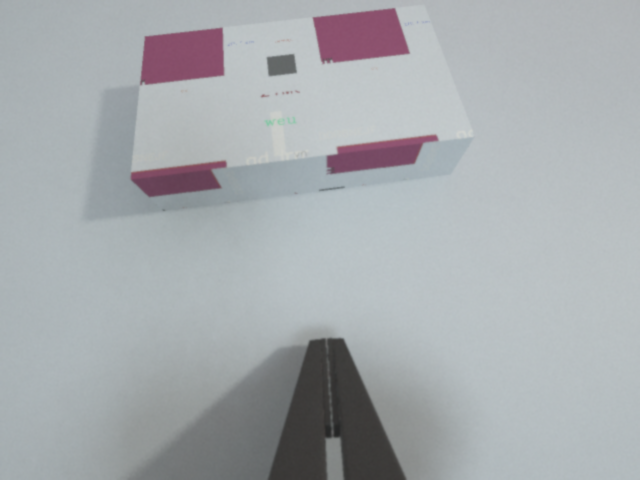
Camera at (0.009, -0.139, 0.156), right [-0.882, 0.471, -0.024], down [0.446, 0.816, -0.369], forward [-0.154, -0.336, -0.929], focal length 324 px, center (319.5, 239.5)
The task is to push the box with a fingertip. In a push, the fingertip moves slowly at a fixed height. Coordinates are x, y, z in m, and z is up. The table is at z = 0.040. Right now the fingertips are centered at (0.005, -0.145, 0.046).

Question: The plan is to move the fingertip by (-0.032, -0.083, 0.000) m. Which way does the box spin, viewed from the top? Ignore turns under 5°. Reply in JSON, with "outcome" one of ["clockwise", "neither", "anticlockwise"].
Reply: {"outcome": "neither"}

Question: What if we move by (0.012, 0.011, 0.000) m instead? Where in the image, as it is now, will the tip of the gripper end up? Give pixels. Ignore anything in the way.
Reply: (308, 397)

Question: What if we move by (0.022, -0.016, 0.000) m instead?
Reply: (245, 331)
